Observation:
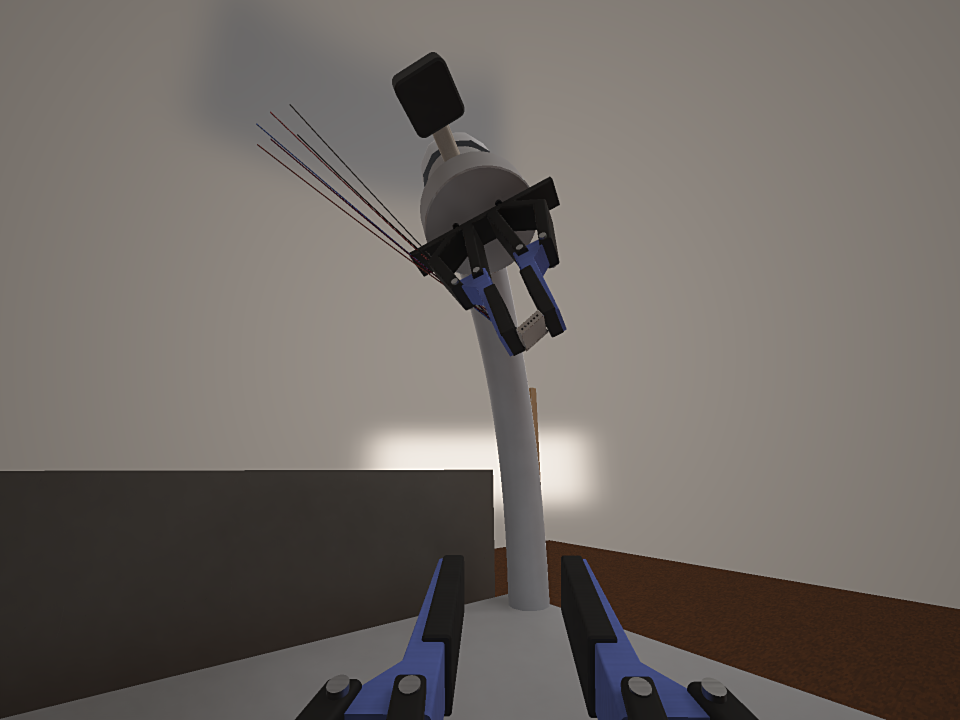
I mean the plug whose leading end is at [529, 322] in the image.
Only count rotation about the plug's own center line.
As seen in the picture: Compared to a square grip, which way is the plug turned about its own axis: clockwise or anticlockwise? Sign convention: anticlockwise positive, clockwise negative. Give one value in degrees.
19
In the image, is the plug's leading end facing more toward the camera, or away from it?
toward
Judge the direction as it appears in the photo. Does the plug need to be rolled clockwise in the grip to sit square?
yes
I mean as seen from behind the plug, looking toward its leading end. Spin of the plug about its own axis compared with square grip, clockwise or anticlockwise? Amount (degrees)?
clockwise, 19 degrees
